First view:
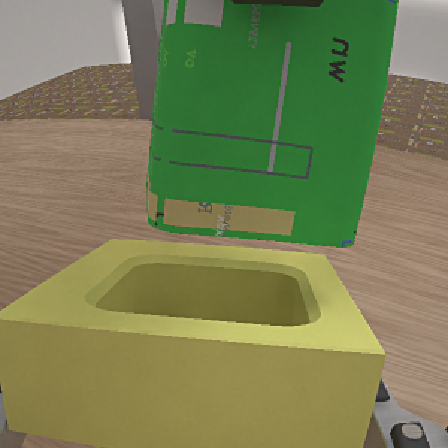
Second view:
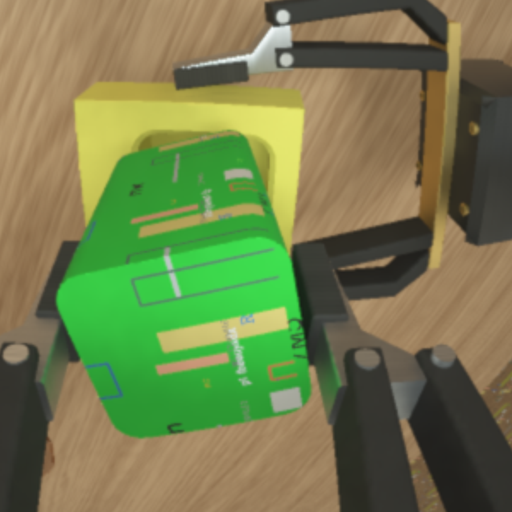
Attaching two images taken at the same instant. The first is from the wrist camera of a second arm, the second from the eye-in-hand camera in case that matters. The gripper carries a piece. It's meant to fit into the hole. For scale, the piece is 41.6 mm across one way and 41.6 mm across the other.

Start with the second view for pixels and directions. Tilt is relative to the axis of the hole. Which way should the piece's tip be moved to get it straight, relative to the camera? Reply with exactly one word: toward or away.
toward
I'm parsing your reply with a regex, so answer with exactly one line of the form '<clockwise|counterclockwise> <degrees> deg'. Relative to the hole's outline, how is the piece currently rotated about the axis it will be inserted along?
counterclockwise 14.6 deg
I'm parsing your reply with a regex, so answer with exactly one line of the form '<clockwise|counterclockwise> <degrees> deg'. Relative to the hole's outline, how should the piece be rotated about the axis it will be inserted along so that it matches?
clockwise 14.6 deg
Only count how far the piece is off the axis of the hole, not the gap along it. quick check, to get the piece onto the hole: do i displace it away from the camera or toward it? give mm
away from the camera, 5.9 mm
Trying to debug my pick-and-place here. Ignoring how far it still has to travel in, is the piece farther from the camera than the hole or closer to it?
Closer
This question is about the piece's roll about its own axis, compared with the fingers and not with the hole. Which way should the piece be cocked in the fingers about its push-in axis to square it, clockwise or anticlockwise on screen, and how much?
clockwise, 14.6°
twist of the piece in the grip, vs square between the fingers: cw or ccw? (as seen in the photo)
ccw
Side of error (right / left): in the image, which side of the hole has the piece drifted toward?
Left
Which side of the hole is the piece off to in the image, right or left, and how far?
Left, 2.0 mm
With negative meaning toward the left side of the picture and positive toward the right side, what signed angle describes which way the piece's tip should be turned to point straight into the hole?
+5.9°
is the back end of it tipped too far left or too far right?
right
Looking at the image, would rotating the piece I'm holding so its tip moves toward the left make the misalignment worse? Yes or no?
Yes
